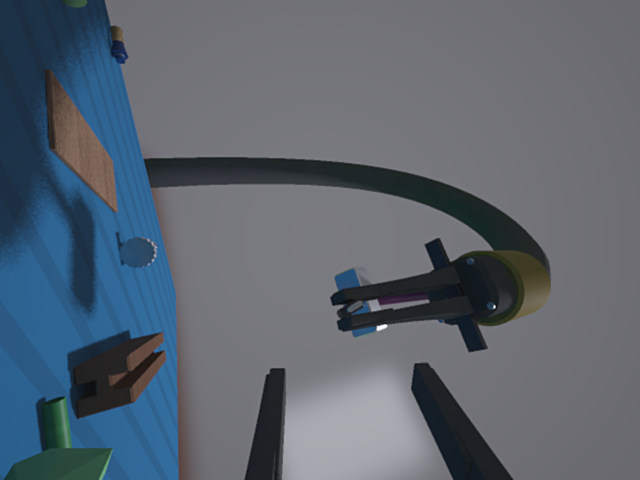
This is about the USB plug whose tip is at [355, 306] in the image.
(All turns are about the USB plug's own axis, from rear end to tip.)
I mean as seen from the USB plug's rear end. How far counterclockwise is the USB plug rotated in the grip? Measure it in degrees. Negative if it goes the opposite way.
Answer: -16

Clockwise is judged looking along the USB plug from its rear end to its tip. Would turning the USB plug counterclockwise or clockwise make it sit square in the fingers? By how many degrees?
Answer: 16 degrees counterclockwise

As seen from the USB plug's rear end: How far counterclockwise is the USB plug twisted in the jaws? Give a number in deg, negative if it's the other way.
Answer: -16
